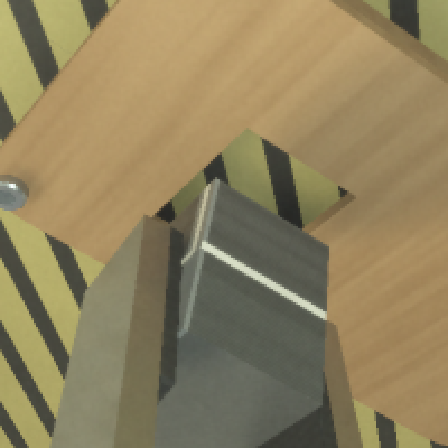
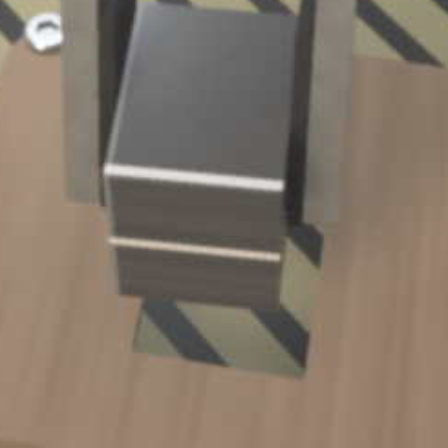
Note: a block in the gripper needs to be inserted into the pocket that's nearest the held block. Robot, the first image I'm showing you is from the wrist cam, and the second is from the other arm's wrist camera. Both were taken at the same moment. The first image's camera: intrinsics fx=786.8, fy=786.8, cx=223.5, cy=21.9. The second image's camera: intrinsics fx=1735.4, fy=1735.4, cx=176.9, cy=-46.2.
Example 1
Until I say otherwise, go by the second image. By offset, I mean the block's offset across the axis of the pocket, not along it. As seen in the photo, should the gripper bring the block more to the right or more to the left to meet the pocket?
It should bring it more to the right.

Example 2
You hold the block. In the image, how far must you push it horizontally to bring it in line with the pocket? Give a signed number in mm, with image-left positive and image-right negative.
-3.7 mm

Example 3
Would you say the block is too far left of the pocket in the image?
Yes

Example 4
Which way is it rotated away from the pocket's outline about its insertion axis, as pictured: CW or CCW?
CCW

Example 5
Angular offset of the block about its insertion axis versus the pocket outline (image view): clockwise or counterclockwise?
counterclockwise

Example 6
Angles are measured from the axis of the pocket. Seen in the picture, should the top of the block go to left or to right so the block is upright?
right

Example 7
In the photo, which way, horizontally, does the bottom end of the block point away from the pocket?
Right
